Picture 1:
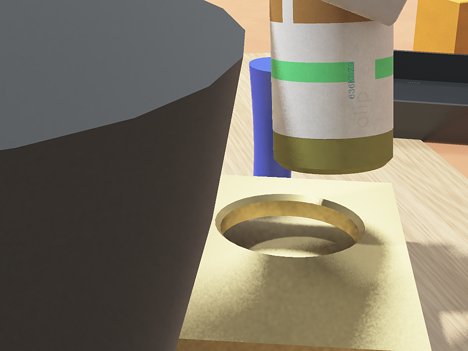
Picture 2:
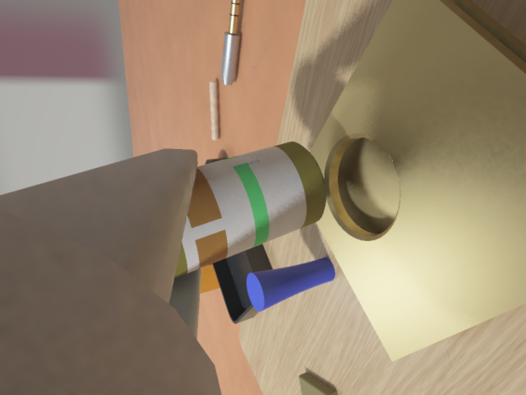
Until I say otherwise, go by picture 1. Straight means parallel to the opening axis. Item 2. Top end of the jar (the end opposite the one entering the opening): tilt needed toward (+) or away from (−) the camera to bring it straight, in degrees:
8°

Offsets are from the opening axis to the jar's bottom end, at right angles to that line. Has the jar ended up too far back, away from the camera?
Yes

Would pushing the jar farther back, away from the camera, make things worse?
Yes

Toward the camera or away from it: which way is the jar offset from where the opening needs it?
Away

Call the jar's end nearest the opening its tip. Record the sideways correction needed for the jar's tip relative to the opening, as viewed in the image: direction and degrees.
Left, 5°

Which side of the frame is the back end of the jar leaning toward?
Left

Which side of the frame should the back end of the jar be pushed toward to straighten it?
Right

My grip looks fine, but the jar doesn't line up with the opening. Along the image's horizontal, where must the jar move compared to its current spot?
To the left of it.

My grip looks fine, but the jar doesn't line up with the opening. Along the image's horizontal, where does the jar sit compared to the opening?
To the right of it.
